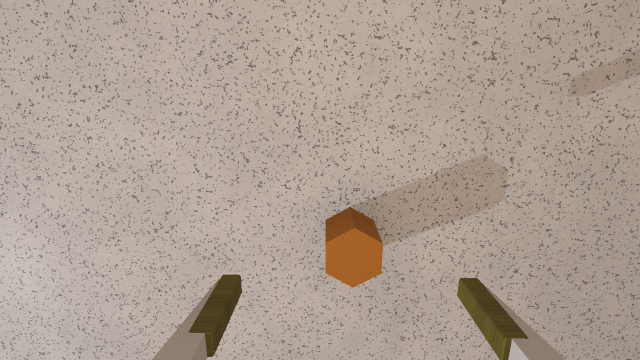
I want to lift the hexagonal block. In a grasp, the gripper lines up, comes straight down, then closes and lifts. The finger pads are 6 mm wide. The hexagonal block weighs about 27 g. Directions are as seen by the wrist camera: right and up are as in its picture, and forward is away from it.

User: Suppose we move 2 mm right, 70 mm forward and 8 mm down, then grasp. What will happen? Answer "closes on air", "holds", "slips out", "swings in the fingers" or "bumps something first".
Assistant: slips out
